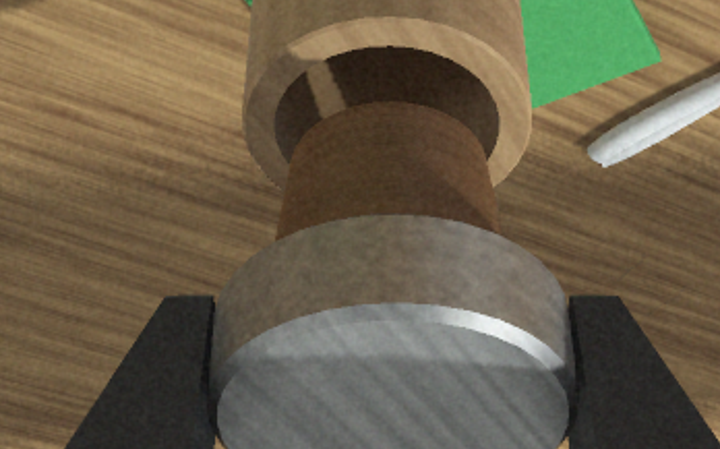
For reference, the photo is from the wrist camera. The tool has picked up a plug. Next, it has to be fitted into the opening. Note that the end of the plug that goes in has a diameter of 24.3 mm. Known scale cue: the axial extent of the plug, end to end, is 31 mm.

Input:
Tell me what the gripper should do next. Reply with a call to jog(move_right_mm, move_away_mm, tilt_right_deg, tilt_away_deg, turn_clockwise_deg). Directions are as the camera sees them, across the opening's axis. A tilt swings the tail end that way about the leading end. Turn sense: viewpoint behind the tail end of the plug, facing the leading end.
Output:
jog(-0.1, 0.1, 0, 0, 0)
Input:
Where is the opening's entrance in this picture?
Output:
[386, 130]
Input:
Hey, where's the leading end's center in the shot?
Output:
[388, 172]
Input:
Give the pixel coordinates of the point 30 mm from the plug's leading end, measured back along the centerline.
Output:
[392, 414]
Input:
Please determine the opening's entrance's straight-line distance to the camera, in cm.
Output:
14.5 cm
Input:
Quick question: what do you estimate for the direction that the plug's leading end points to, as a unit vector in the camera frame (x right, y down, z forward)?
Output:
[-0.01, -0.76, 0.65]
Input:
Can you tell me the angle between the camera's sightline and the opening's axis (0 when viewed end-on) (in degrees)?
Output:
46 deg
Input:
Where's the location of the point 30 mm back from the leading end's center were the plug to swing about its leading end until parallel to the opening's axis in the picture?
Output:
[390, 414]
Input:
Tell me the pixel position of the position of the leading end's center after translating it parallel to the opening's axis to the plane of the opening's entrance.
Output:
[388, 129]
